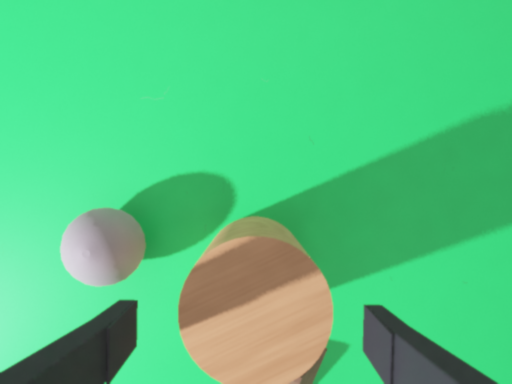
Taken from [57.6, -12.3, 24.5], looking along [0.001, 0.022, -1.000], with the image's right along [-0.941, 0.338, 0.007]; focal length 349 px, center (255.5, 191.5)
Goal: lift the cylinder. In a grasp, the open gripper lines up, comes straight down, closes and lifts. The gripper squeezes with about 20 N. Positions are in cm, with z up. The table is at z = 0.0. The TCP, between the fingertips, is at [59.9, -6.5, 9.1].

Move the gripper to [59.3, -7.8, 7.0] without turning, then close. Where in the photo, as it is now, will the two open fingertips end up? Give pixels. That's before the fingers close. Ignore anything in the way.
[154, 278] and [352, 282]

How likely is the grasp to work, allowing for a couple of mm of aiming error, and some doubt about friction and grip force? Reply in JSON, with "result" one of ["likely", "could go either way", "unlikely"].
{"result": "likely"}

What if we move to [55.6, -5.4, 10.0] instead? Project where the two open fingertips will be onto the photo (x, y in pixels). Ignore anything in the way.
[235, 321] and [473, 326]

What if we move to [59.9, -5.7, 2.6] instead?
[176, 293] and [334, 296]

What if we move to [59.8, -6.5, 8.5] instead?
[143, 316] and [360, 321]

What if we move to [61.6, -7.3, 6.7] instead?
[116, 301] and [311, 305]
